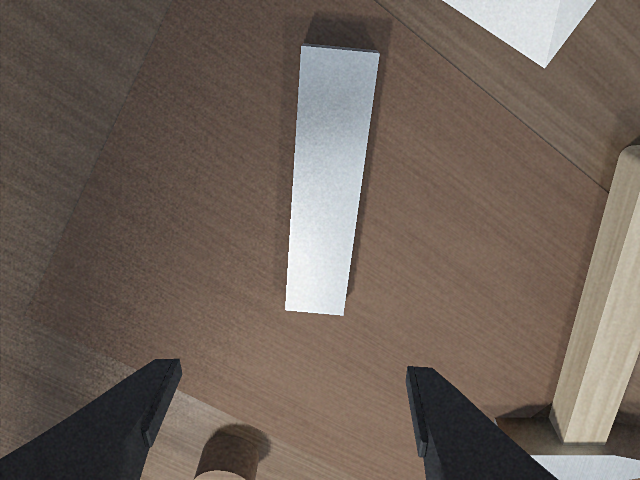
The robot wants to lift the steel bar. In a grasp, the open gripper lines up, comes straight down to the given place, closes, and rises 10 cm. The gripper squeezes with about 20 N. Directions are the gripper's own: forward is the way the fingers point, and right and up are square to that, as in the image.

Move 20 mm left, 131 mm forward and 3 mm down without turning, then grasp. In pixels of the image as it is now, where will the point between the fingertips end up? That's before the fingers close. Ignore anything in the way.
(277, 189)

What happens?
A finger hits the steel bar on the way in.

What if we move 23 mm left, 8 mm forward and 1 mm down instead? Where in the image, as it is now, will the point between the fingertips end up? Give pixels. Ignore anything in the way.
(211, 347)

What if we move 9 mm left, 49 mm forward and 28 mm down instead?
(284, 330)

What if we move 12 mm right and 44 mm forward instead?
(338, 278)

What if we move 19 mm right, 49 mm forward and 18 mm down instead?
(355, 311)

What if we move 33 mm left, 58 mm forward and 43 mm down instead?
(230, 343)

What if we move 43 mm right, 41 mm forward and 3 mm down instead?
(428, 292)
